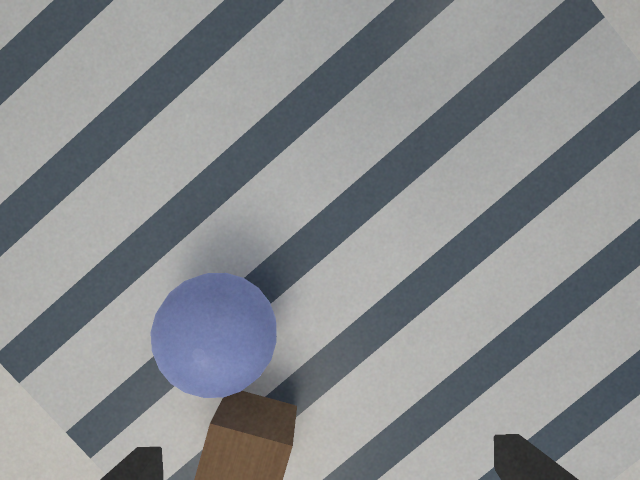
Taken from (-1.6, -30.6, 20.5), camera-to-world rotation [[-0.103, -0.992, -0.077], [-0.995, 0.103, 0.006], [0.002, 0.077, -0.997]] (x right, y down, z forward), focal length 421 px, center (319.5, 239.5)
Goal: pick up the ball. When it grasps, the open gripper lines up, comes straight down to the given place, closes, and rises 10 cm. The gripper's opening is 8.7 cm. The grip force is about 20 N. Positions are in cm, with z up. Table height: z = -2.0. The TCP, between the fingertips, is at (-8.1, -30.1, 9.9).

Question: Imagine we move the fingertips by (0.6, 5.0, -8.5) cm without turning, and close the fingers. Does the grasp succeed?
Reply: Yes.

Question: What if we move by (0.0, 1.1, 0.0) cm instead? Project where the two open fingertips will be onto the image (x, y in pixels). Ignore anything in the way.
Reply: (120, 466) and (450, 455)

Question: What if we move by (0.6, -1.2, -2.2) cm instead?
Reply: (224, 396) and (501, 386)

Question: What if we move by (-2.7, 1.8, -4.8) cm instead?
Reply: (170, 458) and (398, 450)

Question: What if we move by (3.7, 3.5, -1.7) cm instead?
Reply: (51, 321) and (344, 310)

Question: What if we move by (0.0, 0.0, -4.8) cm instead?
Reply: (210, 385) and (442, 377)

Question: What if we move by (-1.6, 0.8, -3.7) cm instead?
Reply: (185, 444) and (431, 435)
